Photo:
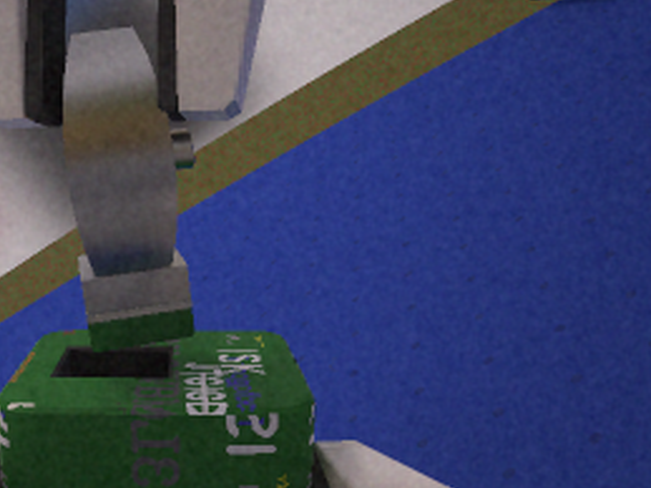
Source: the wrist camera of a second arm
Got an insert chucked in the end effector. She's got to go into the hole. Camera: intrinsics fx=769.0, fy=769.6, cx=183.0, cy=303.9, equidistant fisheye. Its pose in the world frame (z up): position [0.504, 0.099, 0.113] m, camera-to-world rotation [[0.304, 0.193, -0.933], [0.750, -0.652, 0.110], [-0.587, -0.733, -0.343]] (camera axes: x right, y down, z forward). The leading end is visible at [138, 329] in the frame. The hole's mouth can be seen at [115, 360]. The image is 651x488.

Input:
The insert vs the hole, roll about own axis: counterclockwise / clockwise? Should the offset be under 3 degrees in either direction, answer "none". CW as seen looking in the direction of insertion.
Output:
Counterclockwise

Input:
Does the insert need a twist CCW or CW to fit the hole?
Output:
It needs a 9° twist CW.

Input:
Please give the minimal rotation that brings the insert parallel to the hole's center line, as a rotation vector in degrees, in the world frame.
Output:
[-8, -3, 2]

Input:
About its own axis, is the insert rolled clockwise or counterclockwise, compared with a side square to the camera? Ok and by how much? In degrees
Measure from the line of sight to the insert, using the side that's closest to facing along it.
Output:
3 degrees counterclockwise

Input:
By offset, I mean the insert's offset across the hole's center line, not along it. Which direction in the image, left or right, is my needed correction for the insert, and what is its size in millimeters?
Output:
Left, 2.9 mm

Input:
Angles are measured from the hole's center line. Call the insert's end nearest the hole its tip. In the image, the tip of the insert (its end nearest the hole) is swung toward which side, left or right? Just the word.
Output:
right

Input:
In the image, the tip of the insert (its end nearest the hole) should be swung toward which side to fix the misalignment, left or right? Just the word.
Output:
left

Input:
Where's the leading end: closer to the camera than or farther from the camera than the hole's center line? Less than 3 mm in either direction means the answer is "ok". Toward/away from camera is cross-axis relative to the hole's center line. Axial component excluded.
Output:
ok

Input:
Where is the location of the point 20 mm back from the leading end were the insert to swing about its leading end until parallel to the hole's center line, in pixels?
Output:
[137, 161]

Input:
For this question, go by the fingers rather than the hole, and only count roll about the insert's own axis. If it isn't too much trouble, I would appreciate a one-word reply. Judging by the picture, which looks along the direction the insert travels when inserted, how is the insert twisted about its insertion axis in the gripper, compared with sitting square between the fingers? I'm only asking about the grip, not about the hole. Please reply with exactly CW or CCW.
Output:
CCW

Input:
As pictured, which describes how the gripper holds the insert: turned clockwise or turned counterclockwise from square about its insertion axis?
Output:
It's held turned counterclockwise from square.

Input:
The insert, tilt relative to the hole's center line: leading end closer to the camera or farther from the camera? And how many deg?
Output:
6 degrees farther

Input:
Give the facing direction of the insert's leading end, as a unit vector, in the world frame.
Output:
[-0.07, -0.50, -0.86]

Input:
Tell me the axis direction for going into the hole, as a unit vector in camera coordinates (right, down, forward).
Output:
[0.00, 0.98, 0.20]

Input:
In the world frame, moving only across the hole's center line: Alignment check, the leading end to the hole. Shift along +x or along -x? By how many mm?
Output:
2.2 mm -x

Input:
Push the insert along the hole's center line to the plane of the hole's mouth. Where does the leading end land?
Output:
[139, 363]
